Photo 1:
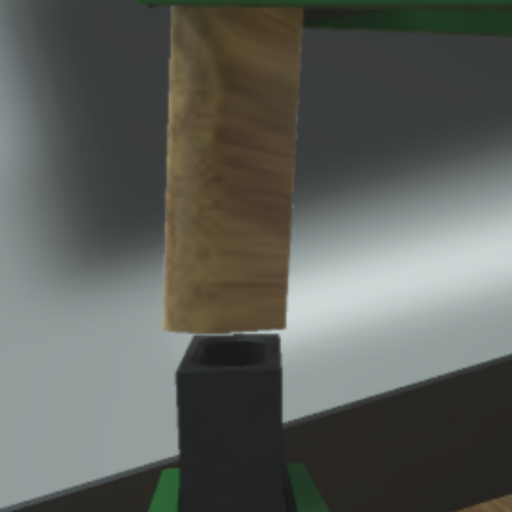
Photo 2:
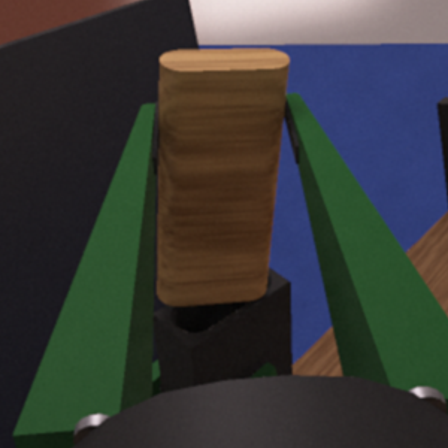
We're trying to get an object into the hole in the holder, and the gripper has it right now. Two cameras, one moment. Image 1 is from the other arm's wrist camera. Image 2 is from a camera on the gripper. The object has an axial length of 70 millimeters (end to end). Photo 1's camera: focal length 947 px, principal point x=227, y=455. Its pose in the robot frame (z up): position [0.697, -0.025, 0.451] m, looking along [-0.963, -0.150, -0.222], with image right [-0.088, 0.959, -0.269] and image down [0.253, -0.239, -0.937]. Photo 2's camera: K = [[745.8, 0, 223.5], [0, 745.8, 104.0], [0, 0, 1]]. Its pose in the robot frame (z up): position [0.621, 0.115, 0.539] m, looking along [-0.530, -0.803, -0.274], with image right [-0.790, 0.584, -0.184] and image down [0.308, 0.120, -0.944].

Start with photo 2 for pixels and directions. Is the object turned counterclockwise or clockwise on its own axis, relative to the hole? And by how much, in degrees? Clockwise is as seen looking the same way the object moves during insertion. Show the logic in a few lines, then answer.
Across its leading end, its midline runs from x=157, y=293 to x=265, y=284
Matched to the hole, that would run from x=168, y=312 to x=252, y=267
So it's rolled about 31° clockwise
So: 31° clockwise

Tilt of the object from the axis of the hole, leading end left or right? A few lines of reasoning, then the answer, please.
Leading end at x=212, y=288
50 mm back along its center line: x=221, y=132
If it were straight, that would be at x=198, y=133
The difference has a component of 22.3 px right
At about 4.11 px/mm, that's 22.3 / 4.11 = 5.4 mm
Its tail end leans asin(5.4 / 50) = 6° that way, so its leading end points left
So: Left

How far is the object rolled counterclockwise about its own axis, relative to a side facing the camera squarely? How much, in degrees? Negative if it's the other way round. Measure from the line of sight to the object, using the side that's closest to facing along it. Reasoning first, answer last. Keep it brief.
Across its leading end, its midline runs from x=157, y=293 to x=265, y=284
Square to the camera, that would run from x=157, y=285 to x=266, y=292
So it's rolled about 11° counterclockwise
So: 11

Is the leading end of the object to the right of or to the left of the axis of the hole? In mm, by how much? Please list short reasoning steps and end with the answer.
Leading end at x=212, y=288, hole at x=222, y=296
Gap along the axis ≈ 4.2 mm
Pushed straight in, it lands at x=213, y=300
Its miss has a component of 9.6 px left
Scale that way ≈ 3.59 px/mm
Offset = 9.6 / 3.59 = 2.7 mm
So: 2.7 mm left

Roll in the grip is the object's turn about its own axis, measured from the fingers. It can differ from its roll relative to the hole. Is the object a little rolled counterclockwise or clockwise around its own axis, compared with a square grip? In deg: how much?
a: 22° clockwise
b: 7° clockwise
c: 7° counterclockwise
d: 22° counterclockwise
c

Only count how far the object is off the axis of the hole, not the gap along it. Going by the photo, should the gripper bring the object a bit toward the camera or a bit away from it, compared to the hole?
A bit away from the camera, 1.0 mm.

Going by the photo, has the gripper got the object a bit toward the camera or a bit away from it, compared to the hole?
A bit toward the camera, 1.0 mm.
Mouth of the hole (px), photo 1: x=232, y=349
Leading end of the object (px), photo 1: x=227, y=329
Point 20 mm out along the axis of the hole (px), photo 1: x=229, y=235
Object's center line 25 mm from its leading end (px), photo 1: x=233, y=182
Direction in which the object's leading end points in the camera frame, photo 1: [-0.04, 0.98, 0.20]
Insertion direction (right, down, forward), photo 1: [0.03, 0.96, 0.28]
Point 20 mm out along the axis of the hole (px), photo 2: x=218, y=240
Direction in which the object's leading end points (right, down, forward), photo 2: [-0.05, 0.88, 0.47]
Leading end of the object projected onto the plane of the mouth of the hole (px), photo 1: x=227, y=352
